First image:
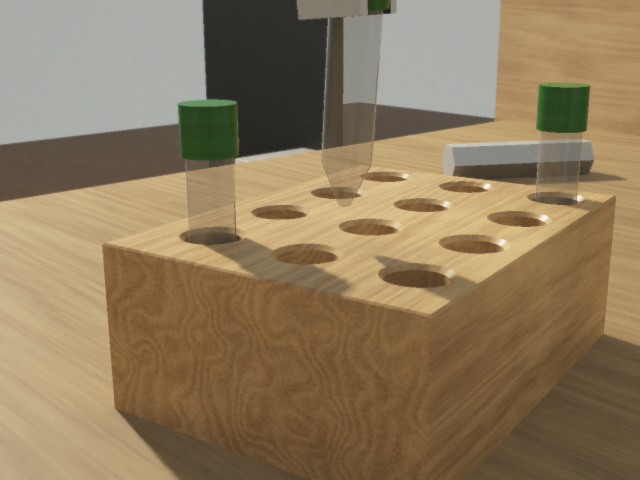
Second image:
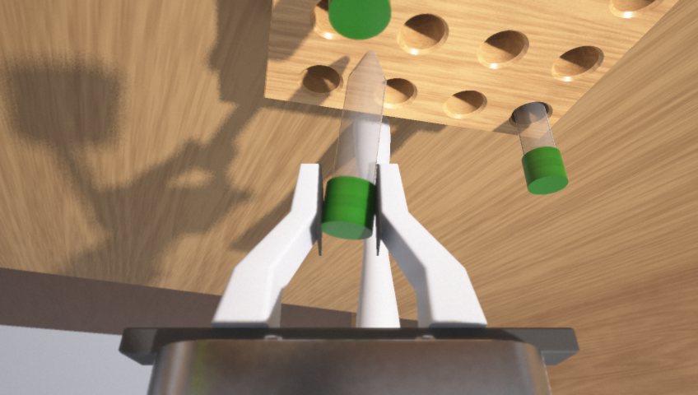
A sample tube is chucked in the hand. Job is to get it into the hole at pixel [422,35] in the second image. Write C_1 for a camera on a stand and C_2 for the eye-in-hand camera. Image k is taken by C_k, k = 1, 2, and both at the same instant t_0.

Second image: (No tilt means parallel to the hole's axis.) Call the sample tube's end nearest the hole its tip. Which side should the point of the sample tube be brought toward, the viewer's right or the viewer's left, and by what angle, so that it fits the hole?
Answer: The viewer's left, 8.3°

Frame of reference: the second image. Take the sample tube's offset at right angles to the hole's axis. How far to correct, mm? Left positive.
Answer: -19.2 mm

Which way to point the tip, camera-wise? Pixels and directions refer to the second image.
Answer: Away from the camera.

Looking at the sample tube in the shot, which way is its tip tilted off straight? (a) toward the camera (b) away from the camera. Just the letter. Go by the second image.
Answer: a

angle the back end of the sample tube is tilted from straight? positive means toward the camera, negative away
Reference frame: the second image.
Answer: -4.8°

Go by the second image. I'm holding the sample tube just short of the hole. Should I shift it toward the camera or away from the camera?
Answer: I should shift it away from the camera.
